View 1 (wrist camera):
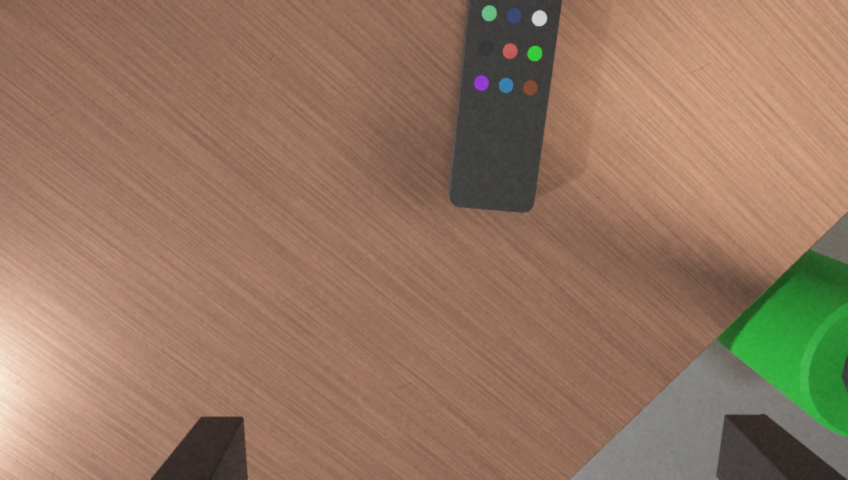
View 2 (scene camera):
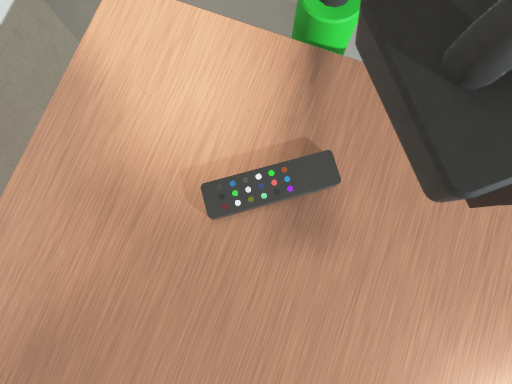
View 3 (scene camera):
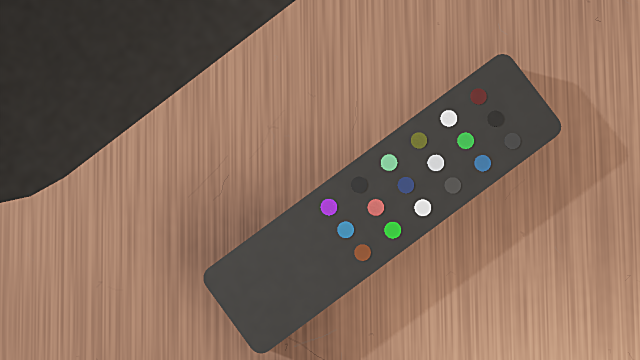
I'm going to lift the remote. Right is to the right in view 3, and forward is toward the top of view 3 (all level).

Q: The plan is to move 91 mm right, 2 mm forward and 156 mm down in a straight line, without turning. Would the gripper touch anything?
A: No.
